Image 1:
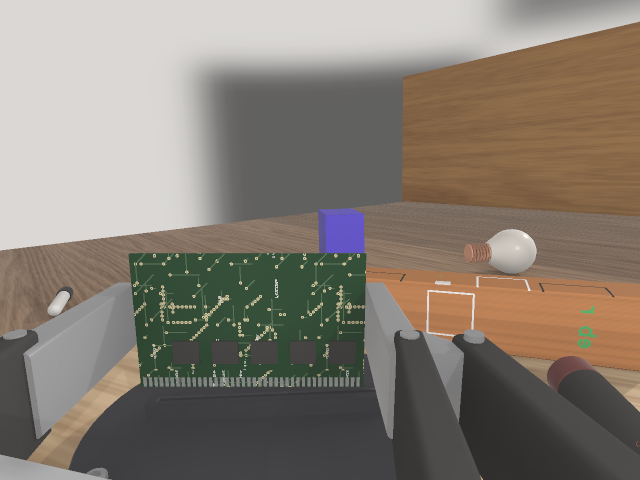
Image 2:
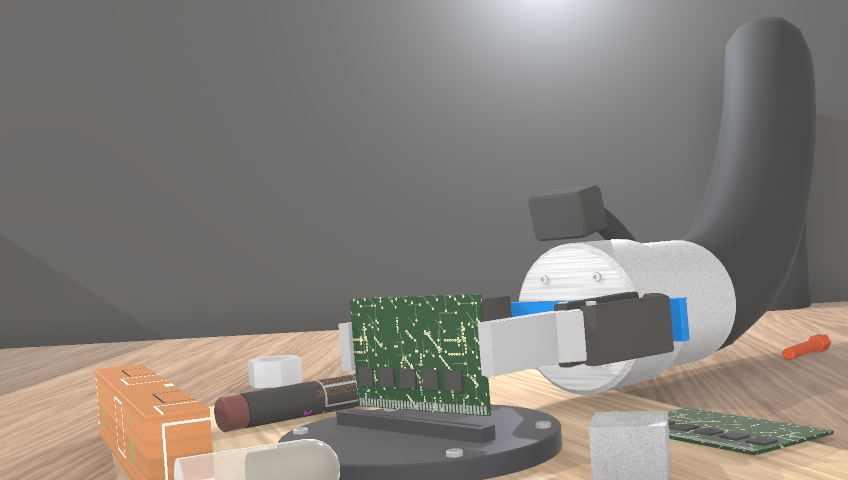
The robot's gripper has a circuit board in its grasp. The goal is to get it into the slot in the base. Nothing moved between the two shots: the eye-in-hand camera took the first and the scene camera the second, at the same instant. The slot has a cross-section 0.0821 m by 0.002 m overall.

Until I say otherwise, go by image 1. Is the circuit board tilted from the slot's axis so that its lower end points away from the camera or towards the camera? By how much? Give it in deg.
away, 0.9°

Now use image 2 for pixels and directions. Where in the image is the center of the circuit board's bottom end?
(420, 410)

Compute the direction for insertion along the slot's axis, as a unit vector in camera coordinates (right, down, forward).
[0.07, 1.00, 0.02]

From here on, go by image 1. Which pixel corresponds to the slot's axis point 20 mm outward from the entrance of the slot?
(267, 344)

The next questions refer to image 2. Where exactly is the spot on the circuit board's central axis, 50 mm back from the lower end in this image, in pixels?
(411, 297)

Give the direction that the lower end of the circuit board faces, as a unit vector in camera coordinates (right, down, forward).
[0.08, 1.00, -0.01]

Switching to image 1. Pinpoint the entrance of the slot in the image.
(270, 394)

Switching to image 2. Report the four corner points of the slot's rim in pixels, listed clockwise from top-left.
(349, 411), (352, 410), (479, 425), (476, 426)

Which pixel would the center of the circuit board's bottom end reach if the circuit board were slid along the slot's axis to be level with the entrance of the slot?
(421, 418)

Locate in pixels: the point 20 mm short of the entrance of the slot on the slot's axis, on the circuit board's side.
(407, 373)

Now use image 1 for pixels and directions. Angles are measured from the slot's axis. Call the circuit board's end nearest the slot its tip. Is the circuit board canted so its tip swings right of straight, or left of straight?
Left

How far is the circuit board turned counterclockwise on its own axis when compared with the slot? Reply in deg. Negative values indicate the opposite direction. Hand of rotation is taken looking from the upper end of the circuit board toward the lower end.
-1.7

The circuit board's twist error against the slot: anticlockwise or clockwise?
The twist error is clockwise.

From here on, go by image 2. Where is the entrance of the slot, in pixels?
(410, 417)

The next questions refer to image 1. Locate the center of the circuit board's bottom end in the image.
(252, 386)

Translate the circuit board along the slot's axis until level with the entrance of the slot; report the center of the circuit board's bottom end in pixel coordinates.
(253, 395)

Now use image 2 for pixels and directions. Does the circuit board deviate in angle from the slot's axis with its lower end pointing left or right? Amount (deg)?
right, 0.7°
